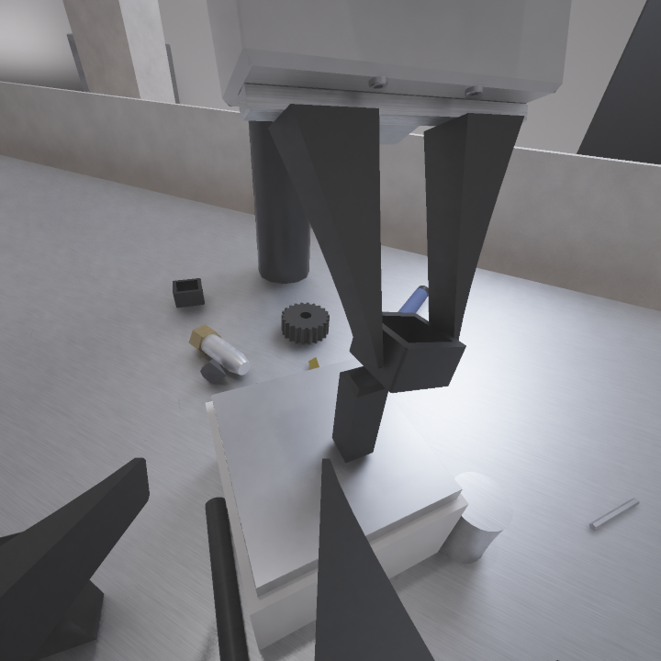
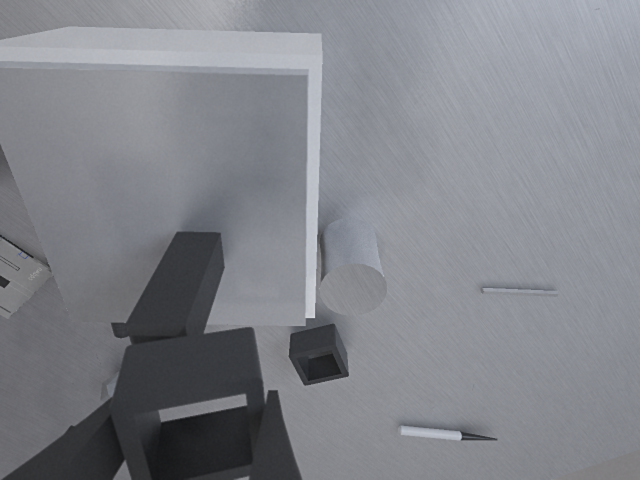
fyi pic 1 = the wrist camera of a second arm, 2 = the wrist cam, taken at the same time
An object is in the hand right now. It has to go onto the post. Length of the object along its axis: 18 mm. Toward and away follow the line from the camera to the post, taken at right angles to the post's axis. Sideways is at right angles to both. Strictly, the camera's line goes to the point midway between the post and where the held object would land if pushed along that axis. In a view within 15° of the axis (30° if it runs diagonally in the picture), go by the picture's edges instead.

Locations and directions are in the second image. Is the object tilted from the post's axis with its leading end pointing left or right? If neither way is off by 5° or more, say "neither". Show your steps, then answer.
Leading end at (199, 382)
10 mm back along its center line: (198, 412)
If it were straight, that would be at (189, 417)
The difference has a component of 7.4 px right
At about 4.27 px/mm, that's 7.4 / 4.27 = 1.7 mm
Its tail end leans asin(1.7 / 10) = 10° that way, so its leading end points left
Answer: left
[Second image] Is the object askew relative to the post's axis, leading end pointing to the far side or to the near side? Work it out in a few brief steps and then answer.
Leading end at (199, 382)
10 mm back along its center line: (198, 412)
If it were straight, that would be at (189, 417)
The difference has a component of 5.3 px to the near side
At about 2.59 px/mm, that's 5.3 / 2.59 = 2.0 mm
Its tail end leans asin(2.0 / 10) = 12° that way, so its leading end points to the far side
Answer: far side
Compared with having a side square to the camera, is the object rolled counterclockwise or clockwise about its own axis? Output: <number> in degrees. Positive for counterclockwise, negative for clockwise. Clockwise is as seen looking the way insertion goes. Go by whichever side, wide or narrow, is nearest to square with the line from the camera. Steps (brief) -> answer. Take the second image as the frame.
Across its leading end, its midline runs from (136, 393) to (258, 371)
Square to the camera, that would run from (135, 386) to (258, 377)
So it's rolled about 8° counterclockwise
Answer: +8
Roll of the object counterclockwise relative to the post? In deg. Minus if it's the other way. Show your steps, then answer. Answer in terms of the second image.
Across its leading end, its midline runs from (136, 393) to (258, 371)
Matched to the post, that would run from (136, 392) to (258, 372)
So it's rolled about 1° counterclockwise
Answer: +1
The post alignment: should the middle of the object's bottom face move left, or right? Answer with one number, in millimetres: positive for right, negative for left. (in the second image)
-12.5
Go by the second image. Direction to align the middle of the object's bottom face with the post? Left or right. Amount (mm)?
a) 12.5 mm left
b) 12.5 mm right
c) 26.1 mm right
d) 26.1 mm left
a
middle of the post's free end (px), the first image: (364, 376)
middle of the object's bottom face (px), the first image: (397, 368)
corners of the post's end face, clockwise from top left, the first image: (346, 370), (369, 364), (383, 382), (359, 389)
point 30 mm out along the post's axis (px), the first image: (375, 316)
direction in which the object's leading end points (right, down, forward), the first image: [-0.23, 0.89, 0.41]
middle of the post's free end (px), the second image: (158, 351)
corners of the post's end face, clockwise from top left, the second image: (131, 335), (176, 336), (182, 366), (140, 365)
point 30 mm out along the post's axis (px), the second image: (108, 466)
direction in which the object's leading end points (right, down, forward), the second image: [-0.24, -0.42, 0.88]
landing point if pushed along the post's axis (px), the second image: (204, 365)
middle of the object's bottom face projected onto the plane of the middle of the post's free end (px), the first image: (394, 377)
